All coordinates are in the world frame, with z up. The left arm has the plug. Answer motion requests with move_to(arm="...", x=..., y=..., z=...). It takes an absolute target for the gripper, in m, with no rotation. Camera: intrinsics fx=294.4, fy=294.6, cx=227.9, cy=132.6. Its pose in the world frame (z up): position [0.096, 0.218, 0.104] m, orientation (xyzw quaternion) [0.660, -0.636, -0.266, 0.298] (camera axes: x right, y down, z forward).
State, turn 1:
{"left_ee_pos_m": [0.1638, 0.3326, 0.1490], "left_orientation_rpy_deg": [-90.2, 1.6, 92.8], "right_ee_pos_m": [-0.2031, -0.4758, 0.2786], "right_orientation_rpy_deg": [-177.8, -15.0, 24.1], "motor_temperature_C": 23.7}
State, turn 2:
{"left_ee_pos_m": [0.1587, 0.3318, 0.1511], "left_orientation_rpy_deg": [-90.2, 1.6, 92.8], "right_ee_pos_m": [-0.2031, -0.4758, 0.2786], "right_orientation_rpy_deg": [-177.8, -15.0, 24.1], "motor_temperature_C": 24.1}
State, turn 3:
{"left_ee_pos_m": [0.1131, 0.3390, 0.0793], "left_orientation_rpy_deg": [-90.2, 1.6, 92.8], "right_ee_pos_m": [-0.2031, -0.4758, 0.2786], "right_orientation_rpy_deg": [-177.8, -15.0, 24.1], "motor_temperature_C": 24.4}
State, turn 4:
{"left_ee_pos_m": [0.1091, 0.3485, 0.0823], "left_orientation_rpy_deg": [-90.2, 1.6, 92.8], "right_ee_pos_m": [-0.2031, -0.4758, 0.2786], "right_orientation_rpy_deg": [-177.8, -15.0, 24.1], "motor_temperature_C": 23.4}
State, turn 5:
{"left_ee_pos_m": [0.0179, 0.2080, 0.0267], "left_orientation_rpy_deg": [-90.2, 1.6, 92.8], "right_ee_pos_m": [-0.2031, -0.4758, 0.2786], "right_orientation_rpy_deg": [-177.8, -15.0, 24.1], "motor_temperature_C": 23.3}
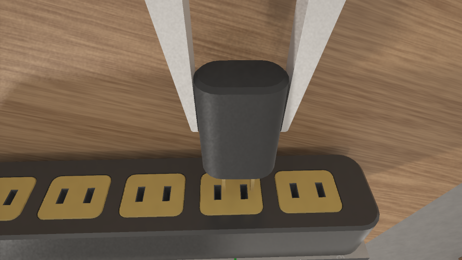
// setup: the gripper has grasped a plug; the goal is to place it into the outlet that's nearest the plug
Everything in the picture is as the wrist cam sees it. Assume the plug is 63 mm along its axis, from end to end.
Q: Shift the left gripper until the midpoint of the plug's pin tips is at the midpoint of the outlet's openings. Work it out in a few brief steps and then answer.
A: Now at [0.0179, 0.2080, 0.0267]
Move by [-0.0063, 0.0029, -0.0010]
x: 0.0179 - 0.0063 = 0.0116
y: 0.2080 + 0.0029 = 0.2109
z: 0.0267 - 0.0010 = 0.0257
=> move_to(arm="left", x=0.0116, y=0.2109, z=0.0257)
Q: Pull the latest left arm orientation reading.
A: [-90.2, 1.6, 92.8]
